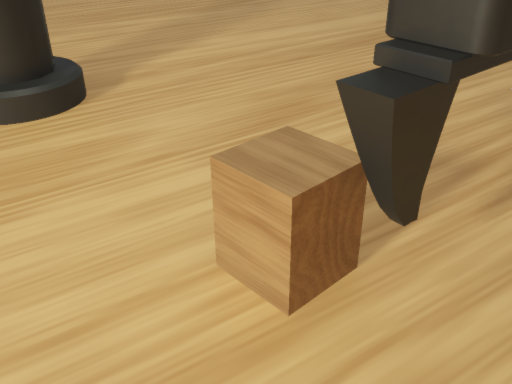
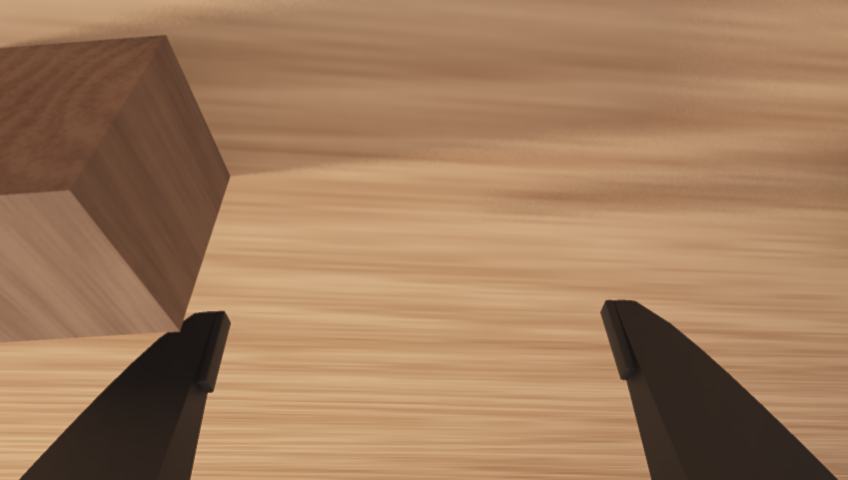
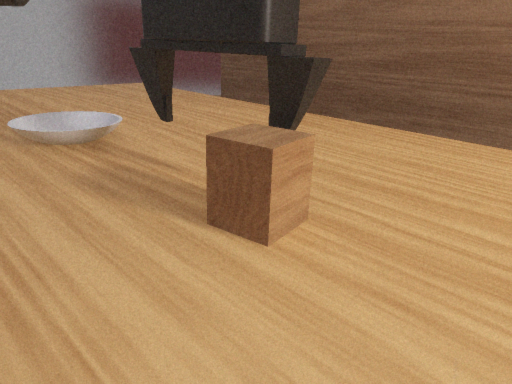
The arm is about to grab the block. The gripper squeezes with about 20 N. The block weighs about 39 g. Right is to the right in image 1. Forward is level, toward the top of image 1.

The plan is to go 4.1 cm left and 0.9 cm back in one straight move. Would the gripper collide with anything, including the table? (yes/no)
yes
